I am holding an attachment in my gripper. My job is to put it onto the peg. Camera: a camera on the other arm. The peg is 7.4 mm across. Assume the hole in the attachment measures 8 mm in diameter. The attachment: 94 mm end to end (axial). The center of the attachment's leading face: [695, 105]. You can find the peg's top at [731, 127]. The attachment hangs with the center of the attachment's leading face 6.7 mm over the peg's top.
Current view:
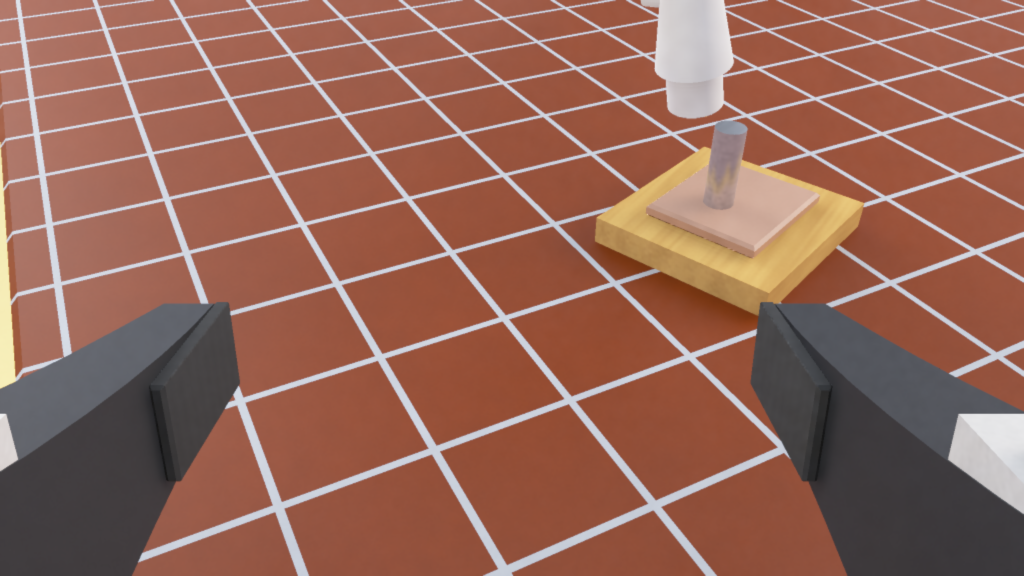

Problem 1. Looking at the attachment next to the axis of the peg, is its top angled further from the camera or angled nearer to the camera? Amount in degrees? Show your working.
If it were straight, the attachment would be seen about 66° from end-on
It's seen about 61° from end-on
Its top leans 66 - 61 = 5° nearer to the camera, so its lower end points further from the camera
Final answer: Nearer, 5°
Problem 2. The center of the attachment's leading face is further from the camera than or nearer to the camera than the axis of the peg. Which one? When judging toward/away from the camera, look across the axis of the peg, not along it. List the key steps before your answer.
Lower end at [695, 105], peg at [731, 127]
Gap along the axis ≈ 6.7 mm
Pushed straight on, it lands at [691, 132]
Its miss has a component of 9.3 px nearer to the camera
Scale that way ≈ 1.89 px/mm
Offset = 9.3 / 1.89 = 4.9 mm
Final answer: Nearer
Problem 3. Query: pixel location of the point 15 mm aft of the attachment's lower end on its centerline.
[692, 42]
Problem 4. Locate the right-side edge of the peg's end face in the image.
[747, 129]
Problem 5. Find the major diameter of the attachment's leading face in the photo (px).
56 px
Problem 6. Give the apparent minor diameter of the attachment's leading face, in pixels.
27 px
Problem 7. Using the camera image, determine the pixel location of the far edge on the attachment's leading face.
[697, 91]
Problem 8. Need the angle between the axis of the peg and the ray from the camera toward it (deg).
65°
